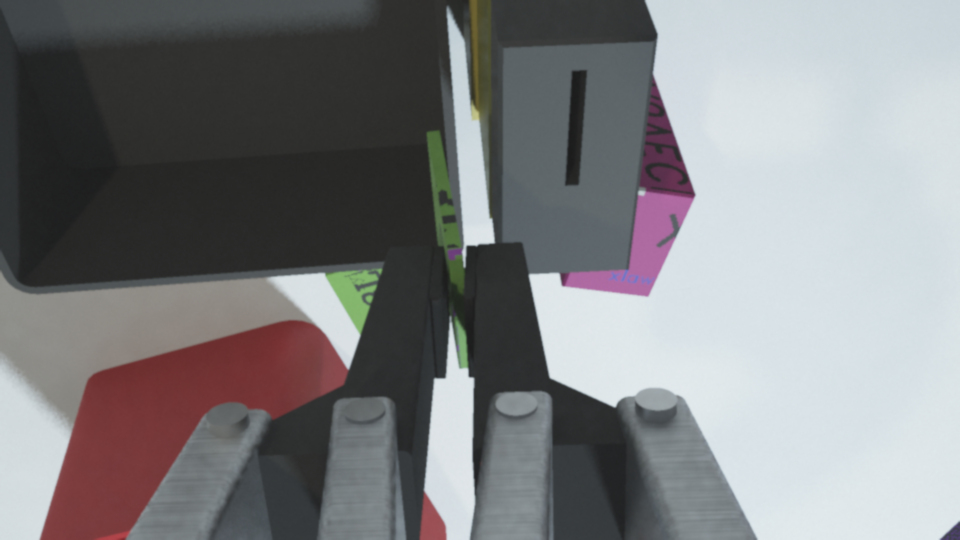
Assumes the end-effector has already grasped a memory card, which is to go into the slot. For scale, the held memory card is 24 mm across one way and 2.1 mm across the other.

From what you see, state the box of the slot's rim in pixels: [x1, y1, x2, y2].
[564, 69, 587, 185]

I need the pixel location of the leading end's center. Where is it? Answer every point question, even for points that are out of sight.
(438, 187)

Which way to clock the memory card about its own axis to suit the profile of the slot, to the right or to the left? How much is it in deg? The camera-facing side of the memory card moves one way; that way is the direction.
2 degrees right

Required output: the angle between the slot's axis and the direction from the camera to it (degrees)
36

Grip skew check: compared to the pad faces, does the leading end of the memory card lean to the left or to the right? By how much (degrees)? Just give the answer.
8 degrees left

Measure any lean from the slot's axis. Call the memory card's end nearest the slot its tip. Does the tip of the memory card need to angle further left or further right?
Further right

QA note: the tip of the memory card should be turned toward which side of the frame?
Right

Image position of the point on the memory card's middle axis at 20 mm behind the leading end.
(451, 263)

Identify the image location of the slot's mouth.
(575, 130)

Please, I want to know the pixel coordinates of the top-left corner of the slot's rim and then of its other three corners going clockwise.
(571, 70), (587, 69), (579, 185), (564, 185)

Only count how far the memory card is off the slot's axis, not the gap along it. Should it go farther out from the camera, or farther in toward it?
Farther in toward the camera, 3.2 mm.

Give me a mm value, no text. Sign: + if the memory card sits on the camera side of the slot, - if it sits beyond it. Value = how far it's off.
-3.2

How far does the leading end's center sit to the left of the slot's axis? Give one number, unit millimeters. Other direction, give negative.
25.2

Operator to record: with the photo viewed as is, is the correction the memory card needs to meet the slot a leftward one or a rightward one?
Rightward

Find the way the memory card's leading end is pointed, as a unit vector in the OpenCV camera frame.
[-0.14, -0.67, 0.73]
